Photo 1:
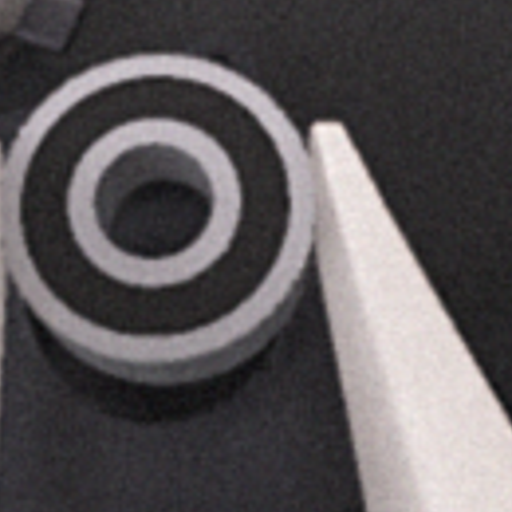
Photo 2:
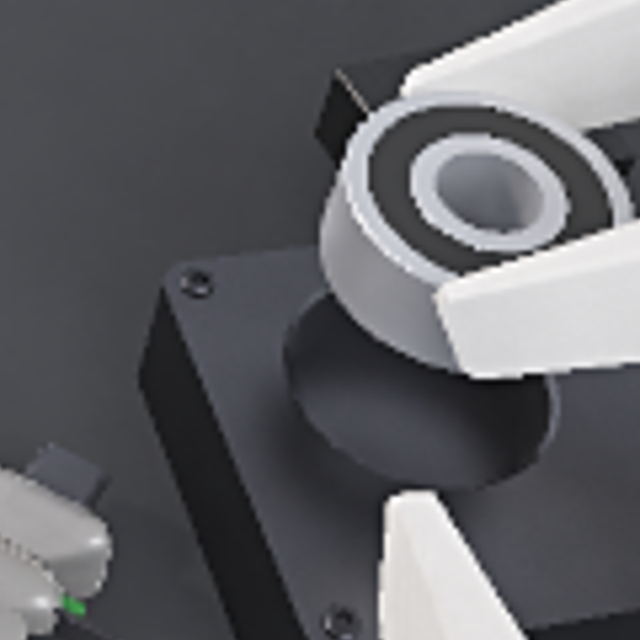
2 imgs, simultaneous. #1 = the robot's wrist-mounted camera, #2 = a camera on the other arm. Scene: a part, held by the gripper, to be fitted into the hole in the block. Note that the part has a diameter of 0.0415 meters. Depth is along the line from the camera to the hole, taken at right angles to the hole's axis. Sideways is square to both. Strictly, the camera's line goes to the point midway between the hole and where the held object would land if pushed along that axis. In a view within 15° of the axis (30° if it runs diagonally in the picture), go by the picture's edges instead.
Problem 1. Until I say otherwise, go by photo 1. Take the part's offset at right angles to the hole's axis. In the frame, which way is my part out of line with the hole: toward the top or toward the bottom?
top

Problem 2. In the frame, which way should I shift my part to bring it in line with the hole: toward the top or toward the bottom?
bottom

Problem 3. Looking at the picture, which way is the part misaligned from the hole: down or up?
Up

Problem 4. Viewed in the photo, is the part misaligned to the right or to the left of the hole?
Right

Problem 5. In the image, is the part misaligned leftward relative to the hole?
No
